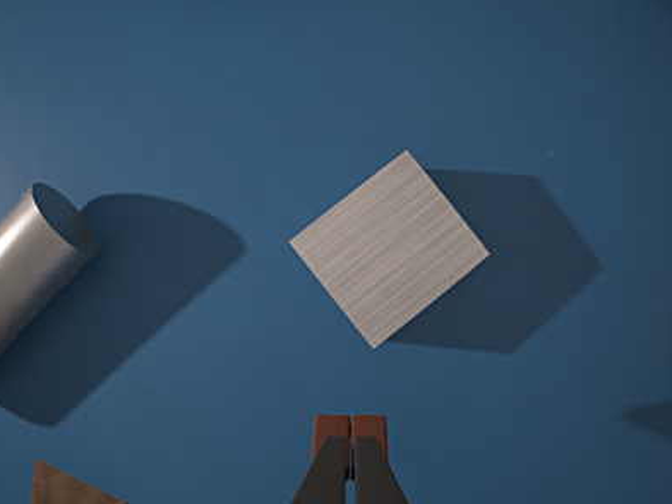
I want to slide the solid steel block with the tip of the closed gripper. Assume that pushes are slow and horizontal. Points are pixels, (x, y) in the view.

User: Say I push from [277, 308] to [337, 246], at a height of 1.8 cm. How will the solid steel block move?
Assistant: It slides, and turns clockwise by about 15° (seen from above).
